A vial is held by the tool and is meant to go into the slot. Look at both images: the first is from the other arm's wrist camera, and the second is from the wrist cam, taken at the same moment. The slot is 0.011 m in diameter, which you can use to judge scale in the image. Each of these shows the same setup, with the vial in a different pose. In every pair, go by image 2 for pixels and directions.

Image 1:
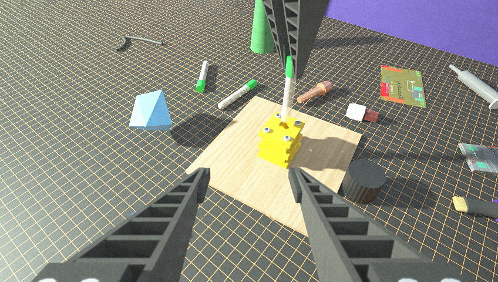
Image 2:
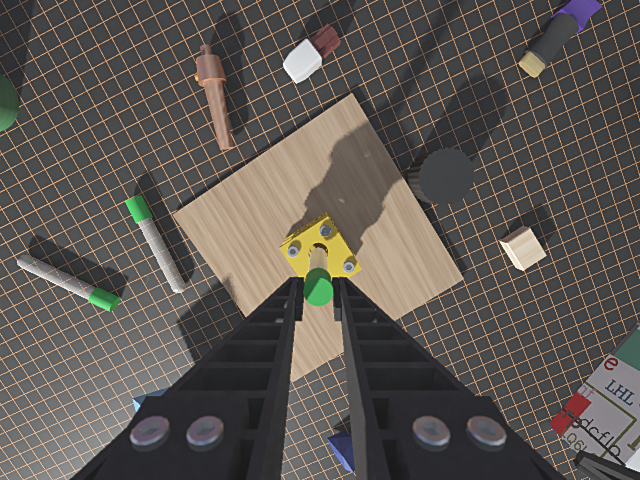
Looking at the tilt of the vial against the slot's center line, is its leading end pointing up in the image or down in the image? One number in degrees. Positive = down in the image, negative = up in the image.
0
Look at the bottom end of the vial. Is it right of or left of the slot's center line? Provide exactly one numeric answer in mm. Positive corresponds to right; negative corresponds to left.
0
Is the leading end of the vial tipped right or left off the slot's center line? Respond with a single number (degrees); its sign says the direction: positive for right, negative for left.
0
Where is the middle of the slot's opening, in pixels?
(318, 252)

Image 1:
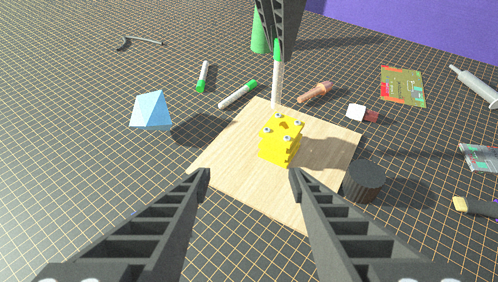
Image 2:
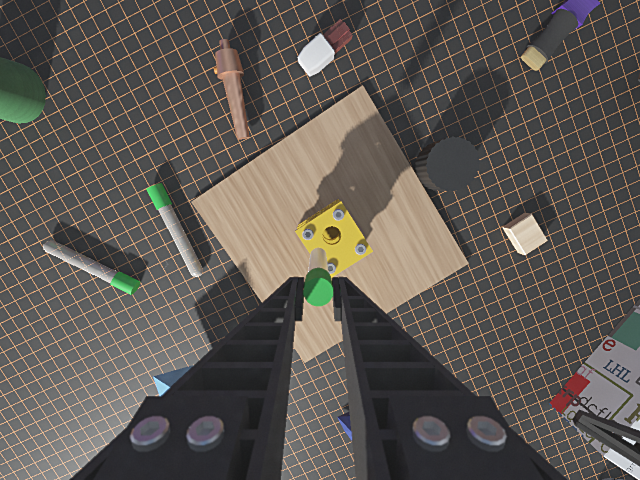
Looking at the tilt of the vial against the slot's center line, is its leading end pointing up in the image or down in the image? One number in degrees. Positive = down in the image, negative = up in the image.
0
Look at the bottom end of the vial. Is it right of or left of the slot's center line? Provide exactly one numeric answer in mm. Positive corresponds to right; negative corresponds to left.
-8
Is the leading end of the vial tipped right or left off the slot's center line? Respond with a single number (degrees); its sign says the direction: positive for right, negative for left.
0
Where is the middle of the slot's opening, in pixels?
(331, 235)

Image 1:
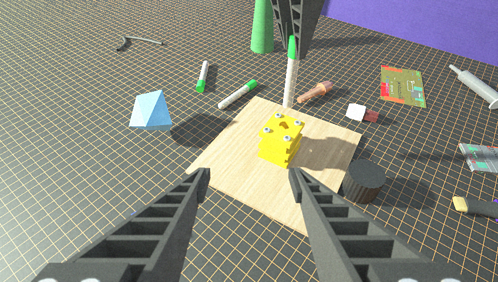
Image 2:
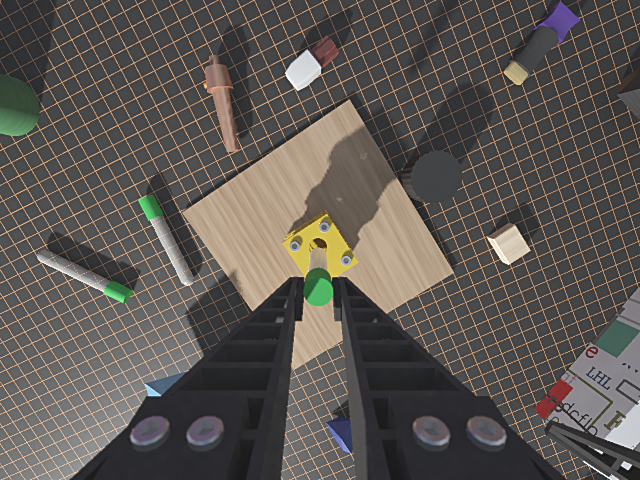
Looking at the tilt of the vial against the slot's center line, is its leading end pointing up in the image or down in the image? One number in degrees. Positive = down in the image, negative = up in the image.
0
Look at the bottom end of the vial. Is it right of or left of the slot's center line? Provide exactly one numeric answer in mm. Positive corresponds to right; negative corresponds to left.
0
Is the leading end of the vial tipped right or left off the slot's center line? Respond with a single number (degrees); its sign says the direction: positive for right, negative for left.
0
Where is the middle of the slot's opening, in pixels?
(318, 247)

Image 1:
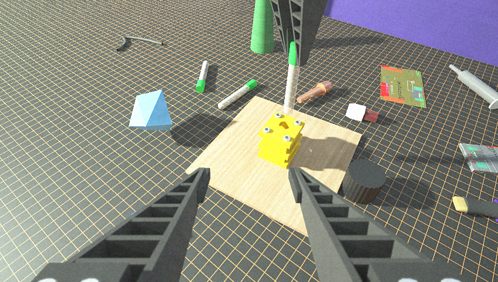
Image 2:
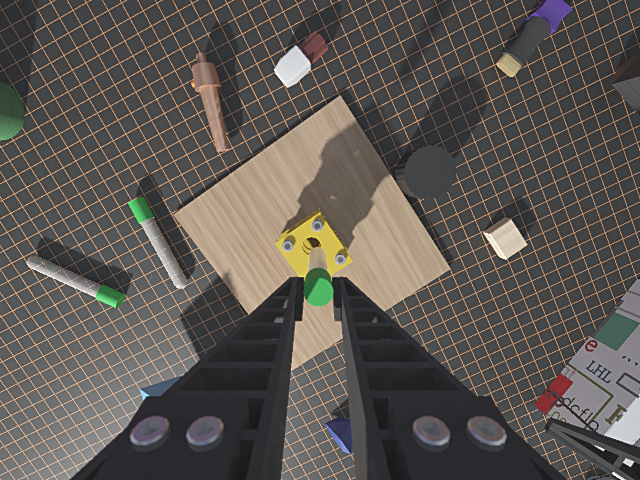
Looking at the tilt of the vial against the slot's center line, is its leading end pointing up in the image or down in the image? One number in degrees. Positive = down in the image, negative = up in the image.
0
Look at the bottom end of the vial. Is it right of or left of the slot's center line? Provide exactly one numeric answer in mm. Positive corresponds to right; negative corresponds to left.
3
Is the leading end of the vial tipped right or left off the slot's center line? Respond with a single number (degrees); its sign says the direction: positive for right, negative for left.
0
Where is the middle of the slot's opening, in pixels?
(311, 246)
